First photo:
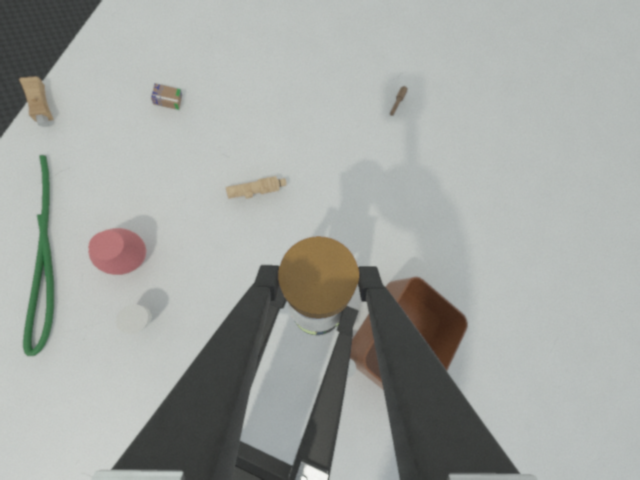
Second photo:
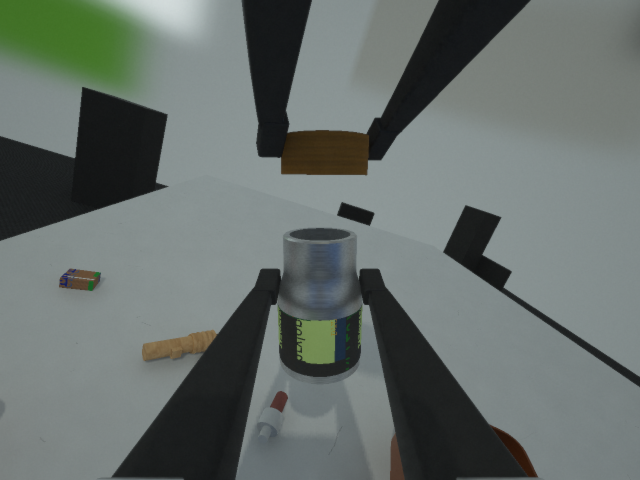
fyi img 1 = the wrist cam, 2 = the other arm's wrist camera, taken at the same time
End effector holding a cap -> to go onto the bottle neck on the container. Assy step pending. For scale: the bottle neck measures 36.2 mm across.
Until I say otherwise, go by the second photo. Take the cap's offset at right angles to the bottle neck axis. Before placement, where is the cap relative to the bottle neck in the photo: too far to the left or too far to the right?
It's too far to the right.
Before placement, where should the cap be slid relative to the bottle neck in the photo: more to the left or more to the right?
It should be slid more to the left.
